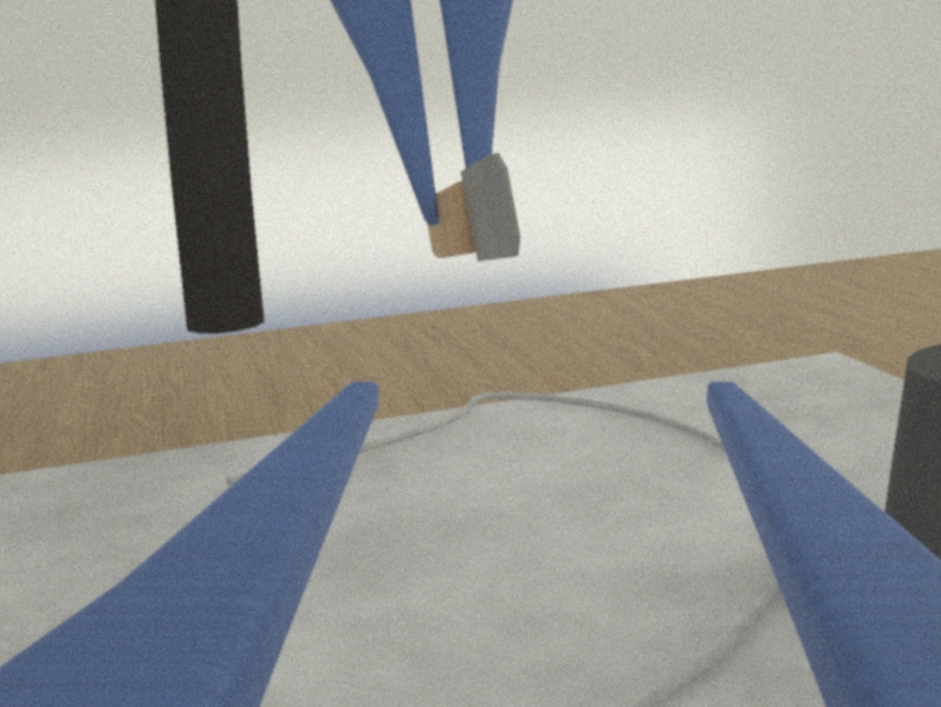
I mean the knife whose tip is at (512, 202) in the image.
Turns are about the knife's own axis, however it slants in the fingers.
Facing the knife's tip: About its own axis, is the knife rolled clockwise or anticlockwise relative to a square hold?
Anticlockwise

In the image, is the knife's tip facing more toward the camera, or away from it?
Toward
